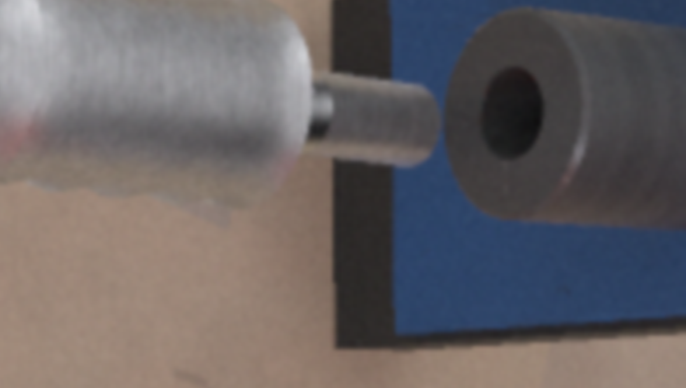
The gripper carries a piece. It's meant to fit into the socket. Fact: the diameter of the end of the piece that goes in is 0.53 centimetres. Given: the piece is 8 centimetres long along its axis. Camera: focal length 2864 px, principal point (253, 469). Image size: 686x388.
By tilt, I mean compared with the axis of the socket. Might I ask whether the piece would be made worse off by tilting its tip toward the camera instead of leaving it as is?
No
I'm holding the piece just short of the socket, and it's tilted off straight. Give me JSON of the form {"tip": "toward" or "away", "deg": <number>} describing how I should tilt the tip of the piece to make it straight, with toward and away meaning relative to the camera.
{"tip": "toward", "deg": 2}
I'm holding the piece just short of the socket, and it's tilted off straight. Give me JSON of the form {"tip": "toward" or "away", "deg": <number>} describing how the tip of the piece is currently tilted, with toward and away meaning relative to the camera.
{"tip": "away", "deg": 2}
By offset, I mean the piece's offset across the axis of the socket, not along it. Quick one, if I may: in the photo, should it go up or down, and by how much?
Up, 1.3 mm
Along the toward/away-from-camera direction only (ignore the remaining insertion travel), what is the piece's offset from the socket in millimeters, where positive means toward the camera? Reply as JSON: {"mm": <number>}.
{"mm": -6.7}
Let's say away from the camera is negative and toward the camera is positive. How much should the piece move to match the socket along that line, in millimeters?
+6.7 mm
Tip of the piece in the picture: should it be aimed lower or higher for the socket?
higher
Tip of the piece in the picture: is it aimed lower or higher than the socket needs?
lower
